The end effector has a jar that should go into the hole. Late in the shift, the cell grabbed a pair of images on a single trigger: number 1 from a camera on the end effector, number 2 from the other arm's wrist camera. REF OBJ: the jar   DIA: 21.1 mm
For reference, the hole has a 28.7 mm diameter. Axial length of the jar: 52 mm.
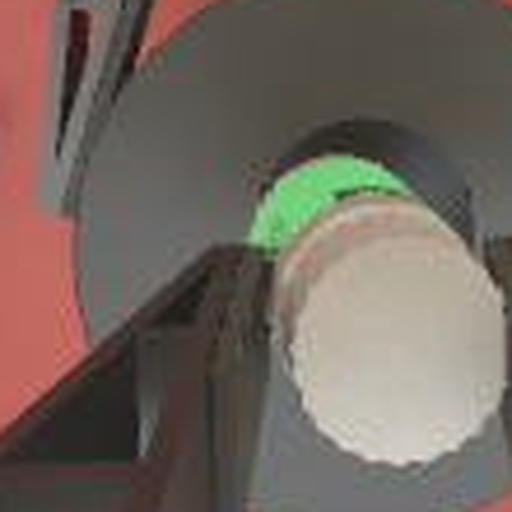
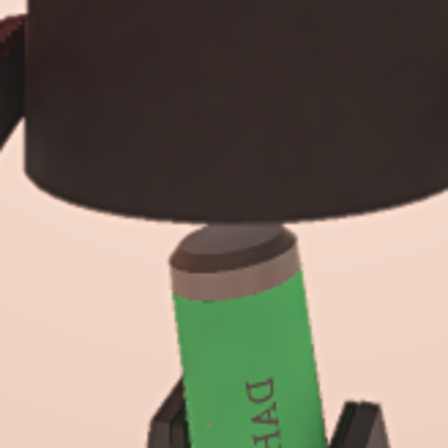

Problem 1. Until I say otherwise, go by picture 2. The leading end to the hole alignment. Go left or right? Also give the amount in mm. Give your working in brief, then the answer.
Leading end at (231,234), hole at (253,155)
Gap along the axis ≈ 12.4 mm
Pushed straight in, it lands at (230,155)
Its miss has a component of 22.8 px left
Scale that way ≈ 6.12 px/mm
Offset = 22.8 / 6.12 = 3.7 mm
So: 3.7 mm right
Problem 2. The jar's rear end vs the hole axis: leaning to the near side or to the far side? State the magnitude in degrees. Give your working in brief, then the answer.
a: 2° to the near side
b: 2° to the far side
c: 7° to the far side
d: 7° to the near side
Leading end at (231,234)
30 mm back along its center line: (258,436)
If it were straight, that would be at (233,435)
The difference has a component of 4.2 px to the near side
At about 3.6 px/mm, that's 4.2 / 3.6 = 1.2 mm
Its rear end leans asin(1.2 / 30) = 2° that way, so its leading end points to the far side
So: a
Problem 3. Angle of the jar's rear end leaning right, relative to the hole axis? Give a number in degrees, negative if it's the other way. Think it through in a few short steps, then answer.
Leading end at (231,234)
30 mm back along its center line: (258,436)
If it were straight, that would be at (233,435)
The difference has a component of 25.5 px right
At about 6.37 px/mm, that's 25.5 / 6.37 = 4.0 mm
Its rear end leans asin(4.0 / 30) = 8° that way, so its leading end points left
So: 8
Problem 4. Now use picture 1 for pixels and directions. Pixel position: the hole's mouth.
(364,230)
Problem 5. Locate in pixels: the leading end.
(334,241)
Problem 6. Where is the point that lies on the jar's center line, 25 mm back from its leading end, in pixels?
(363,285)
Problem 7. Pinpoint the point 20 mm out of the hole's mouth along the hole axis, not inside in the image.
(364,261)
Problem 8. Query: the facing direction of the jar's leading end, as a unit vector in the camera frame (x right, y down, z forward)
[-0.15, 0.05, 0.99]
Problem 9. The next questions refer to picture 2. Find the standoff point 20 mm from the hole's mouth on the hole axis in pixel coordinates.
(254,285)
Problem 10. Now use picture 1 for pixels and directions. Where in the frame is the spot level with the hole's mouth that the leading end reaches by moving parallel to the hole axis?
(336,223)
